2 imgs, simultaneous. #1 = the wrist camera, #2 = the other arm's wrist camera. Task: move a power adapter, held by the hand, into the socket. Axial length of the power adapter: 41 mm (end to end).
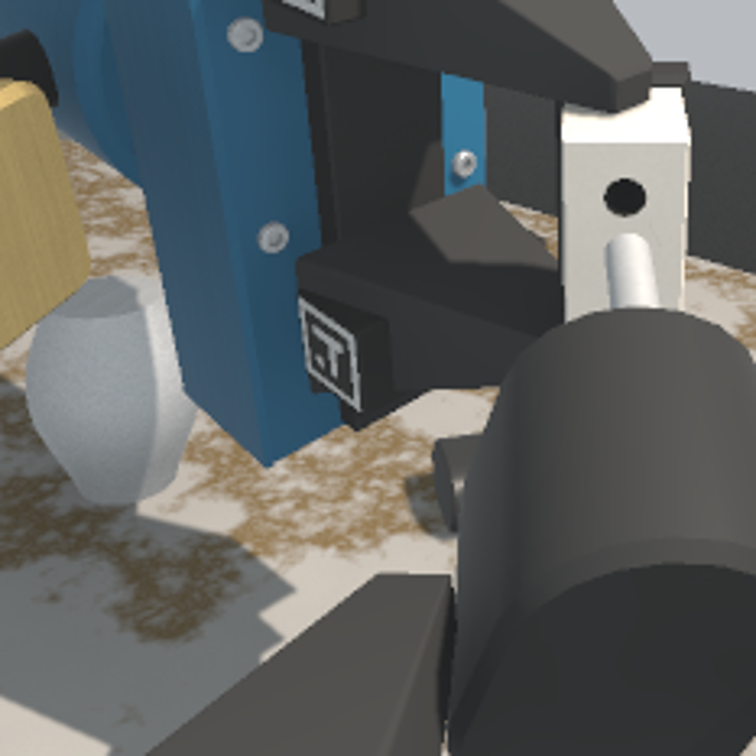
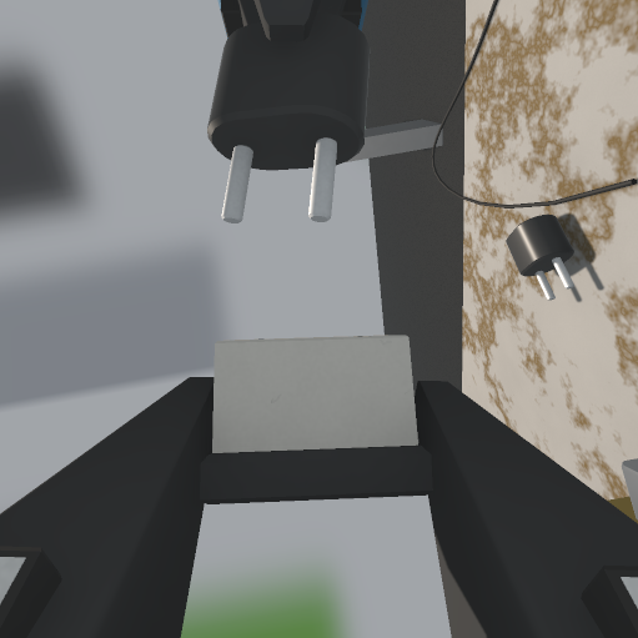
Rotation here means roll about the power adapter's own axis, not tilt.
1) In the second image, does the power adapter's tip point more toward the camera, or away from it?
Toward

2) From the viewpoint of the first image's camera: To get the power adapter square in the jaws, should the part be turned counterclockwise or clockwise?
Counterclockwise
